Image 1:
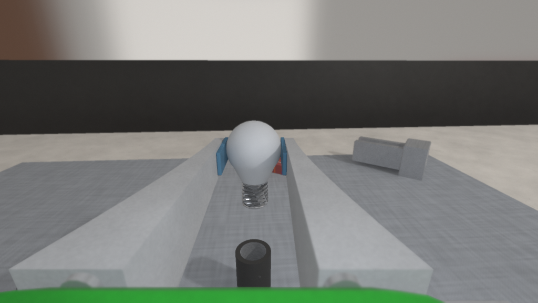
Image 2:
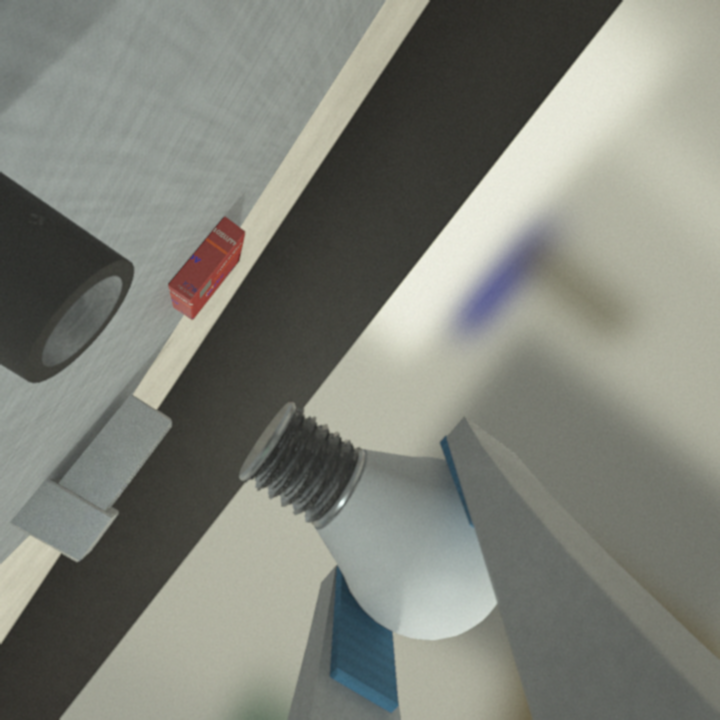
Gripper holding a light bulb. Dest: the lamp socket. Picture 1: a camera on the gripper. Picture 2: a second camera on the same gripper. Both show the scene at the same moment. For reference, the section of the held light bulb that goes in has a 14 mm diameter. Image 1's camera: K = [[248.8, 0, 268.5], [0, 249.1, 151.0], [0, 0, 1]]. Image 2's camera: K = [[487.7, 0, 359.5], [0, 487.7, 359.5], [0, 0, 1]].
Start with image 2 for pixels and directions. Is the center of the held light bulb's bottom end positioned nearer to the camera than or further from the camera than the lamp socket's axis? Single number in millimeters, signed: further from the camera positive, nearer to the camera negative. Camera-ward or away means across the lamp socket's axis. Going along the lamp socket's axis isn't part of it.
4
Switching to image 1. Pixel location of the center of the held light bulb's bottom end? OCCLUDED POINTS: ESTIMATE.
(255, 202)
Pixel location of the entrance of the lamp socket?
(253, 250)
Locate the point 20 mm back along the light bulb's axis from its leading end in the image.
(254, 168)
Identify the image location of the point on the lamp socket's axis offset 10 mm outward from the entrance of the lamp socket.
(252, 236)
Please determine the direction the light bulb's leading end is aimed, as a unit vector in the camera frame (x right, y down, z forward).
[0.00, 0.94, 0.33]
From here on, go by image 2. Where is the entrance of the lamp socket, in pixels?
(84, 321)
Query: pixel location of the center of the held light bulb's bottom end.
(264, 438)
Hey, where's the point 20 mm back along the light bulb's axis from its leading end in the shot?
(371, 508)
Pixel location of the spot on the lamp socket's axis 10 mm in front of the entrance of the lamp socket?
(150, 364)
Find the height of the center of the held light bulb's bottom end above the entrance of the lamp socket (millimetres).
29
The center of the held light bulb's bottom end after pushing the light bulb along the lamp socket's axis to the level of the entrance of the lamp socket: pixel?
(91, 324)
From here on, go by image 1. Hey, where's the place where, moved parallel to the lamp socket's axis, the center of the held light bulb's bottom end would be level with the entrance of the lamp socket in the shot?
(256, 246)
